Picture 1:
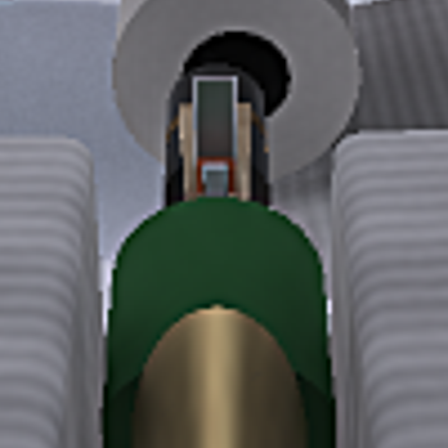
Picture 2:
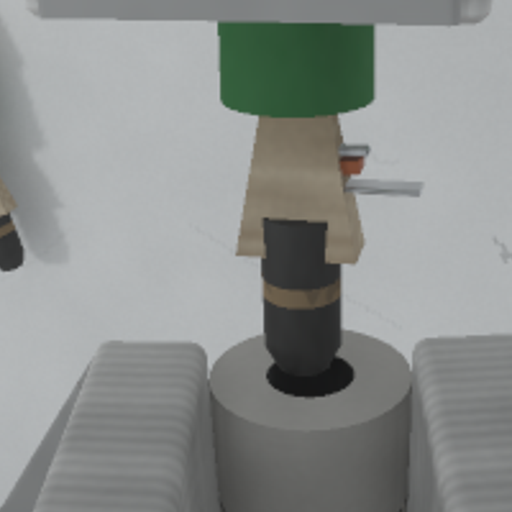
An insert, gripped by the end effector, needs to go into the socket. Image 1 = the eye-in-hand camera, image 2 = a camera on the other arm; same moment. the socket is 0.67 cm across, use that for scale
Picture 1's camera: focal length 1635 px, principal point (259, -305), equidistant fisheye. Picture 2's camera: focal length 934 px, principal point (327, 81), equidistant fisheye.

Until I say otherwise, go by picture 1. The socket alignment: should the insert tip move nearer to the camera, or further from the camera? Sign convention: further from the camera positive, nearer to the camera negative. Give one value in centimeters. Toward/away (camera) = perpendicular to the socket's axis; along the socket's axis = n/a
-0.08

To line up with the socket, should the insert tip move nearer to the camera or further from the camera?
nearer

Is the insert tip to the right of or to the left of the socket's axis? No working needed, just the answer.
left
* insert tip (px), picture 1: (216, 92)
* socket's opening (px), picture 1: (236, 79)
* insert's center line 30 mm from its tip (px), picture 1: (219, 394)
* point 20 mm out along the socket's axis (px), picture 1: (242, 259)
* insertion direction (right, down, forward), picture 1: [-0.03, -0.24, 0.97]
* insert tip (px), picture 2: (303, 363)
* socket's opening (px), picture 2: (310, 374)
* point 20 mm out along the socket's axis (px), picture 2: (305, 119)
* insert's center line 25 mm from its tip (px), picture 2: (296, 41)
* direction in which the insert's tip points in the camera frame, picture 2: [0.01, 0.97, 0.23]
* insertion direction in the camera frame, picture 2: [0.01, 0.97, 0.23]
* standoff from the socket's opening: 0.02 cm
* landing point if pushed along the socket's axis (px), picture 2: (303, 365)
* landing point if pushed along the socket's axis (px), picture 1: (216, 91)
